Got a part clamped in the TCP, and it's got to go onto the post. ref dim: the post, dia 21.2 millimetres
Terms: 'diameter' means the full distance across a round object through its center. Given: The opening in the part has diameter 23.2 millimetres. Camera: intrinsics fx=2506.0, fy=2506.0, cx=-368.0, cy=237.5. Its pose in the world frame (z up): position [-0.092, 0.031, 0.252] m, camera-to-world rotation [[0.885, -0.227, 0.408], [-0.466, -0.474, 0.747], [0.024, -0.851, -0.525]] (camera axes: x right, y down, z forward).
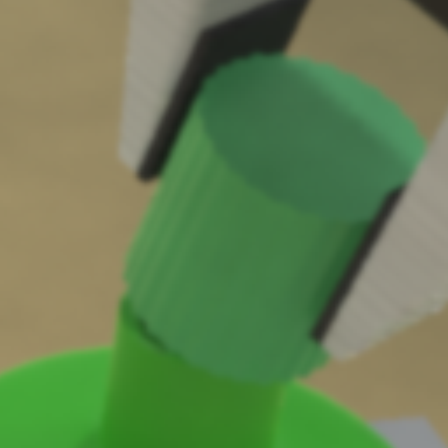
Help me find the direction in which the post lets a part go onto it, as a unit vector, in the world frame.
[0.00, 0.00, -1.00]
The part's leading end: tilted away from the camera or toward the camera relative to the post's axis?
away
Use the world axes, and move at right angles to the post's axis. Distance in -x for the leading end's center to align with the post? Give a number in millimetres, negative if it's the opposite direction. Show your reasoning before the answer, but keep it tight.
Move right ≈ -2.5 mm, along [0.72, -0.70, 0.00]
Move away from the camera ≈ 1.6 mm, along [0.70, 0.72, 0.00]
x: -2.5 × 0.72 + 1.6 × 0.7 = -0.7 mm
Answer: +0.7
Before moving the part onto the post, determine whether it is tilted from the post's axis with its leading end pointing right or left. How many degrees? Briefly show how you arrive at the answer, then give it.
Leading end at (232, 297)
20 mm back along its center line: (292, 179)
If it were straight, that would be at (258, 152)
The difference has a component of 38.5 px right
At about 9.03 px/mm, that's 38.5 / 9.03 = 4.3 mm
Its upper end leans asin(4.3 / 20) = 12° that way, so its leading end points left
Answer: left, 12 deg
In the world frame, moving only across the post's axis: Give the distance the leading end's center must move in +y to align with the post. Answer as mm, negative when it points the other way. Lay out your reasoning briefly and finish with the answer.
Move right ≈ -2.5 mm, along [0.72, -0.70, 0.00]
Move away from the camera ≈ 1.6 mm, along [0.70, 0.72, 0.00]
y: -2.5 × -0.7 + 1.6 × 0.72 = 2.9 mm
Answer: +2.9
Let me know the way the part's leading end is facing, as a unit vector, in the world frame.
[-0.02, 0.28, -0.96]
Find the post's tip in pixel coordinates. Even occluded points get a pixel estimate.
(207, 315)
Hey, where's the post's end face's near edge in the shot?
(199, 360)
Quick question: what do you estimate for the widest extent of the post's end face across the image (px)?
173 px
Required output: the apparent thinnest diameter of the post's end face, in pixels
89 px
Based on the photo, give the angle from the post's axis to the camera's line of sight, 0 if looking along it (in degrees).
58 deg
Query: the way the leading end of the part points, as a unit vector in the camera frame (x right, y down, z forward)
[-0.17, 0.69, 0.70]
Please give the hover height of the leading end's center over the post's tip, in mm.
4.0 mm
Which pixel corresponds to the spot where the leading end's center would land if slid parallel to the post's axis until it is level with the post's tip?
(227, 325)
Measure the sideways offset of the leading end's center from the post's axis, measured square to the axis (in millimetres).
2.9 mm
